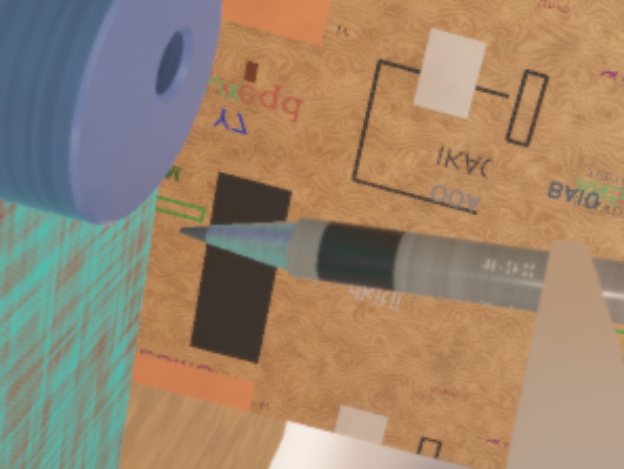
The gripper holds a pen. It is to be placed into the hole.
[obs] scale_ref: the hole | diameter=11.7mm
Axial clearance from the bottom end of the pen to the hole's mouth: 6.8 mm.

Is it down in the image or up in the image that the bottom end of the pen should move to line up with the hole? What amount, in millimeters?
Up, 28 mm

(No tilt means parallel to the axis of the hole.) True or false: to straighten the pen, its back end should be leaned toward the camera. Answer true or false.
false

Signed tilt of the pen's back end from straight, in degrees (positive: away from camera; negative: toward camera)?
-9°

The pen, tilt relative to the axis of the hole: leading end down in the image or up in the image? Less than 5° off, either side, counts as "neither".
Down

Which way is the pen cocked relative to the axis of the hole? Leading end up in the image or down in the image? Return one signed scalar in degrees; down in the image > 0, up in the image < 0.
+7

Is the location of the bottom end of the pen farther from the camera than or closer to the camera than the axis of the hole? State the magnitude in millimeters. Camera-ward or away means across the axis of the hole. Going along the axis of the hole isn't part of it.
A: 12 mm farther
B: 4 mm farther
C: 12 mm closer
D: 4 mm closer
A
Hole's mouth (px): [175, 64]
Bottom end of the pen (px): [181, 230]
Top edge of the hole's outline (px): [186, 33]
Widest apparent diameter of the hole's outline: 67 px
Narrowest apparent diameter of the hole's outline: 24 px
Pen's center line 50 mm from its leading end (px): [448, 267]
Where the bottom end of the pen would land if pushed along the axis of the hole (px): [144, 220]
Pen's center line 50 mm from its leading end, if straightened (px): [444, 299]
